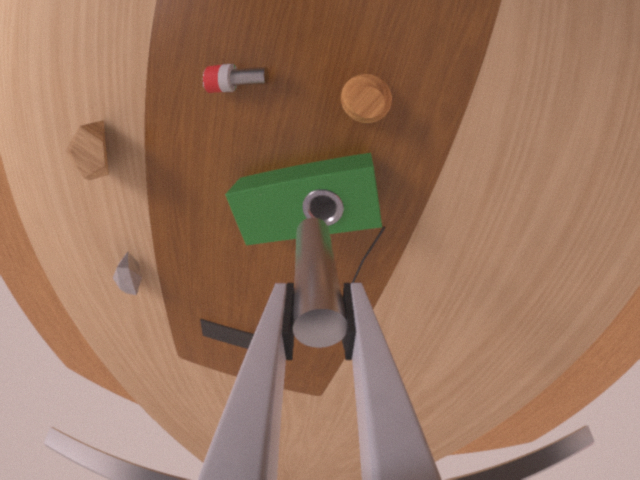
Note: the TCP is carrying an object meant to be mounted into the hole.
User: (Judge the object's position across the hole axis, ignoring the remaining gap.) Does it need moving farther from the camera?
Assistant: Yes.
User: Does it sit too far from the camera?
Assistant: No.
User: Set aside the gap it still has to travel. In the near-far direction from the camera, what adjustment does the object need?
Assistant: Move it farther from the camera.
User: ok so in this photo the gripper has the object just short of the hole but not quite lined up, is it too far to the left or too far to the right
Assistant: too far to the left
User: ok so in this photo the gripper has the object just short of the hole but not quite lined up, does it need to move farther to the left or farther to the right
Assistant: farther to the right
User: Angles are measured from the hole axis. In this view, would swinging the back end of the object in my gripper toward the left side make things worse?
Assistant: No
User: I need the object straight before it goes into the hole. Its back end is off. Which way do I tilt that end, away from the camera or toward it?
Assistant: Away from the camera.
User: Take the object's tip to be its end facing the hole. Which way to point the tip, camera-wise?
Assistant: Toward the camera.
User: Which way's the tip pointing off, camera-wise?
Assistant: Away from the camera.
